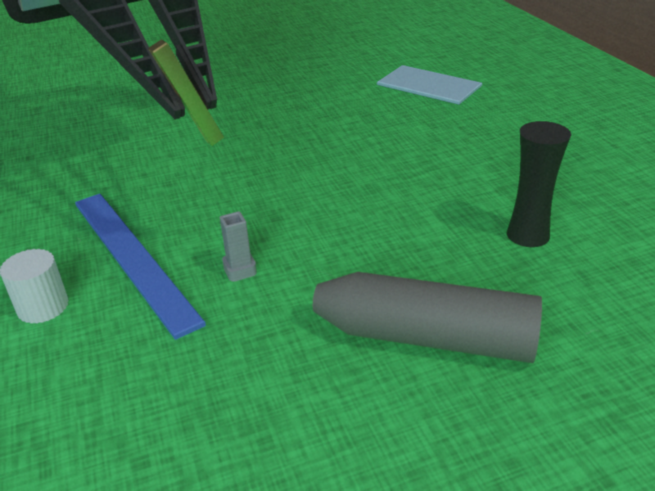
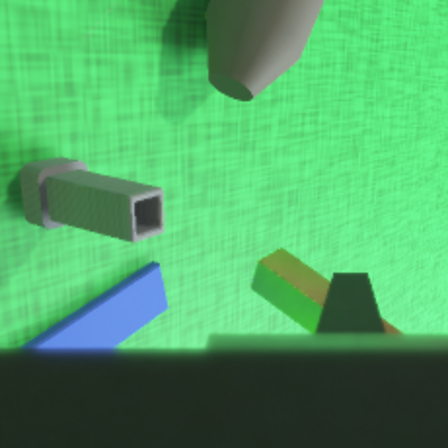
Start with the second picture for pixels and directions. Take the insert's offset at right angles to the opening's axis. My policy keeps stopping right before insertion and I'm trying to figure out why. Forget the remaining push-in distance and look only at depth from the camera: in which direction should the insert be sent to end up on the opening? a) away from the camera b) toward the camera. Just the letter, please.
a
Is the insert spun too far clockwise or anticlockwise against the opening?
anticlockwise
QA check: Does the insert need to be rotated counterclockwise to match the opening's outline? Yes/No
No
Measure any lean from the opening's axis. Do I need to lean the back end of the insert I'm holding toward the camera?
Yes.
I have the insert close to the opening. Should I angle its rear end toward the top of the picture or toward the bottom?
Top
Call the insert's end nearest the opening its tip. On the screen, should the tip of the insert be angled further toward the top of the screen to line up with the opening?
No
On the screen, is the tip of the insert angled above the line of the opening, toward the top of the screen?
Yes
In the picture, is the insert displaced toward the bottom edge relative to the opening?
Yes
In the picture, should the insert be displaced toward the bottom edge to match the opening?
No
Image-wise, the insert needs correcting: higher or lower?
Higher
